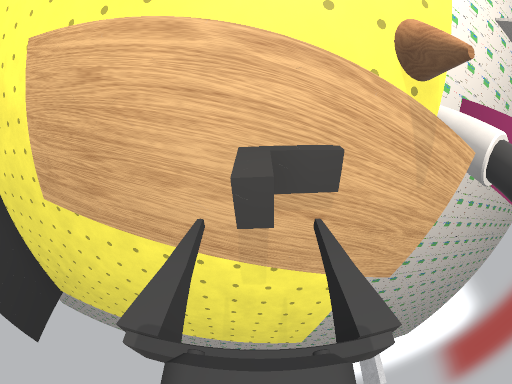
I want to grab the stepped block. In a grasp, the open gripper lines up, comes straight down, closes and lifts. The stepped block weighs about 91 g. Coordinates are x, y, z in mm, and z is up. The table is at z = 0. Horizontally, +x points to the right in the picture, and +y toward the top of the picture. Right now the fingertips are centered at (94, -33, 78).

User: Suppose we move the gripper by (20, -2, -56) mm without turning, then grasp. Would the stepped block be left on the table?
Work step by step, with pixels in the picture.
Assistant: Open fingertips: (242, 180) and (321, 180)
Their height above the table: 21 mm
Way in: a finger hits the stepped block at (239, 209).
Answer: Yes.
